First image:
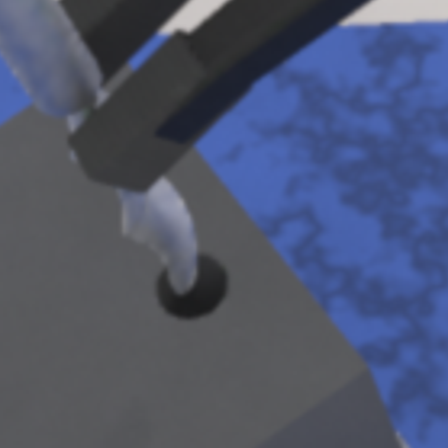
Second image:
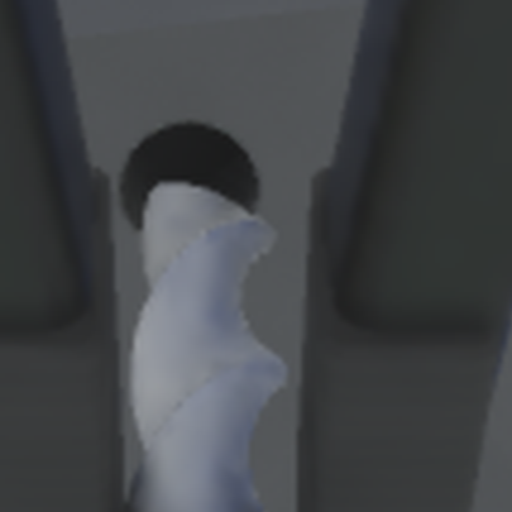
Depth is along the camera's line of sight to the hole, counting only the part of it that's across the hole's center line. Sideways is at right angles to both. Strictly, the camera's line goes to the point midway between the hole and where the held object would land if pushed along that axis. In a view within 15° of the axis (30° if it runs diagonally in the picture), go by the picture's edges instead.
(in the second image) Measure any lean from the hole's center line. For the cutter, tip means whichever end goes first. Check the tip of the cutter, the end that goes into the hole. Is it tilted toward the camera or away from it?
Toward the camera
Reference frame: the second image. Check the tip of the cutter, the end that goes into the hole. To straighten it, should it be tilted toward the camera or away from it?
Away from it
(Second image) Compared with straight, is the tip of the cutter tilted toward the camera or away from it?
The tip is tilted 3° toward the camera.
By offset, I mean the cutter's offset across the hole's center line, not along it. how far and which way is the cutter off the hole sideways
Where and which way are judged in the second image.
1.8 mm right
